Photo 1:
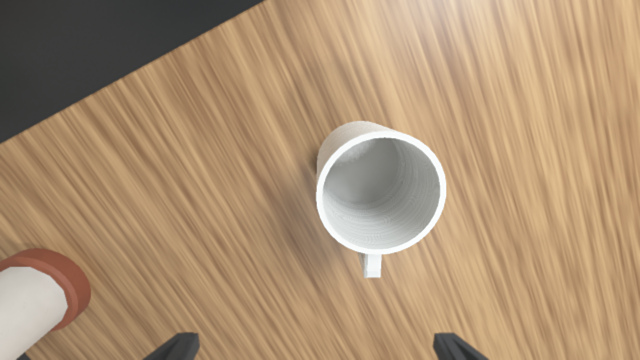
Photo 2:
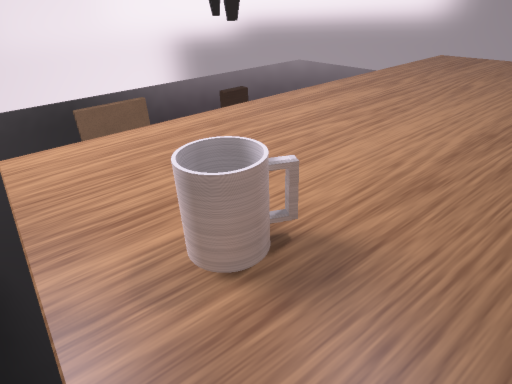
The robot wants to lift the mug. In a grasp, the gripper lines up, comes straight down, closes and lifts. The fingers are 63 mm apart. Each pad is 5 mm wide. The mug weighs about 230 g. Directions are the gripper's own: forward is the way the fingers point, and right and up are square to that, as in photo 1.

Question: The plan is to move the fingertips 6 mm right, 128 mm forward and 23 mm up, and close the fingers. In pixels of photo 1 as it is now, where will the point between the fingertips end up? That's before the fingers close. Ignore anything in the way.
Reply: [327, 160]

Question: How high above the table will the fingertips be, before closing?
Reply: 69 mm

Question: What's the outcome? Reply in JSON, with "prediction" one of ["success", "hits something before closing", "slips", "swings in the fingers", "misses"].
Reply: {"prediction": "success"}

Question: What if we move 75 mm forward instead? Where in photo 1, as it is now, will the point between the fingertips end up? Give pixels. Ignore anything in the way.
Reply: [317, 223]

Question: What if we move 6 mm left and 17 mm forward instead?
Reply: [299, 295]

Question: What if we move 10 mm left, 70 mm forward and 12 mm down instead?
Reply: [298, 248]

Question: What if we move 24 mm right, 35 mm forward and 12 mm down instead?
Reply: [375, 292]

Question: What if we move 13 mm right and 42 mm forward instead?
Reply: [349, 256]
